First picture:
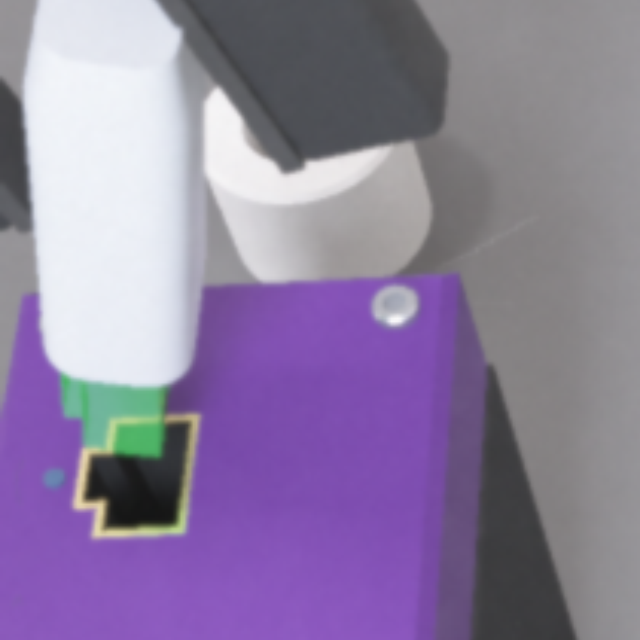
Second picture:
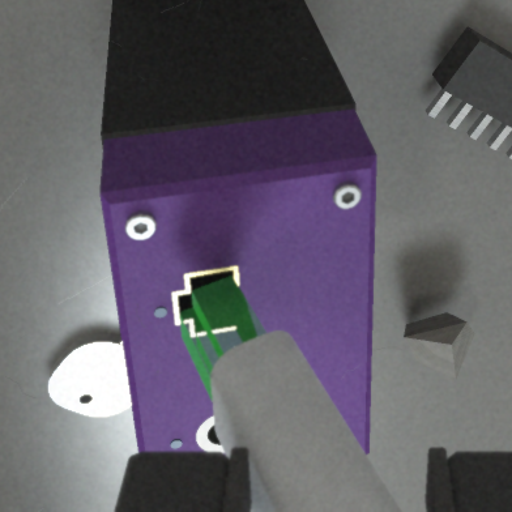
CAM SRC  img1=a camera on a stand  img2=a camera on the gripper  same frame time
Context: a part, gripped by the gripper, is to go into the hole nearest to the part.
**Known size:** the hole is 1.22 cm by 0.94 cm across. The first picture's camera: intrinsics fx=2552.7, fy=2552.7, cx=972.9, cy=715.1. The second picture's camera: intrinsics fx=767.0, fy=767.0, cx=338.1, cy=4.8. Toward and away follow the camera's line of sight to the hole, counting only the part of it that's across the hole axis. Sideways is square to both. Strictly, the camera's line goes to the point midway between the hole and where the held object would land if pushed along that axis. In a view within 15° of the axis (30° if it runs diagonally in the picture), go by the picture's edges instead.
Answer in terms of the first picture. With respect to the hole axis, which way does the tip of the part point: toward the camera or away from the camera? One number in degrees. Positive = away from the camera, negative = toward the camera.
9
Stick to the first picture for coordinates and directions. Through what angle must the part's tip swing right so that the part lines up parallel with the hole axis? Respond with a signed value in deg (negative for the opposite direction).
14
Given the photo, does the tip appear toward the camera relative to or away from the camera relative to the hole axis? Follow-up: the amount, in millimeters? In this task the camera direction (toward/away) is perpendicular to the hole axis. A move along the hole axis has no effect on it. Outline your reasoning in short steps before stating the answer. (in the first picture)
The first picture: tip at (130, 402), hole at (147, 475)
The second picture: tip at (214, 310), hole at (213, 302)
Let g be the gap along the axis, d the offset away from the first picture's camera, and s the offset to the right in the first picture
s ≈ 1.7 mm
In the first picture it looks 6.6 mm out along the axis: 0.63 g + 0.78 d = 6.6
In the second picture it looks 1.2 mm out along the axis: 0.69 g - 0.64 d - 0.32 s = 1.2
Solving: g = 5.9 mm, d = 3.7 mm
So: away, 3.7 mm
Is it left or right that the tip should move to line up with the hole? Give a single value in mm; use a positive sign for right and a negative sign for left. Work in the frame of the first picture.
-1.7
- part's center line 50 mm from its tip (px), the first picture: (115, 27)
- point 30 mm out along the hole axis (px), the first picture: (38, 271)
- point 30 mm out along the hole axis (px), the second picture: (233, 470)
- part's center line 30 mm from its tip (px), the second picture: (300, 472)
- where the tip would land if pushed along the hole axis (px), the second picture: (210, 283)
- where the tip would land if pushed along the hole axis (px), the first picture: (149, 439)
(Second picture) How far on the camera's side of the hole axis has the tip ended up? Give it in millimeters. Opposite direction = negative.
4.1
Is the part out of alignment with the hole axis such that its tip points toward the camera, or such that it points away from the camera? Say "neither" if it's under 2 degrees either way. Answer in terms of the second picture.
neither
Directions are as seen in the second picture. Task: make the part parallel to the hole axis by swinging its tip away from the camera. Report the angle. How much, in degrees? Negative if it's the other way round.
1
